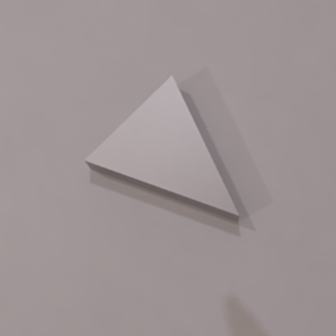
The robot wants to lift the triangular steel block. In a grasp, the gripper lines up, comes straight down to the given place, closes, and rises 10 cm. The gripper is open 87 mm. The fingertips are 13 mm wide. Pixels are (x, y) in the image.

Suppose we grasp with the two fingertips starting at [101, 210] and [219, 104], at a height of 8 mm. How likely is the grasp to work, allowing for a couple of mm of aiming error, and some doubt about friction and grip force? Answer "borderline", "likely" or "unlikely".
likely
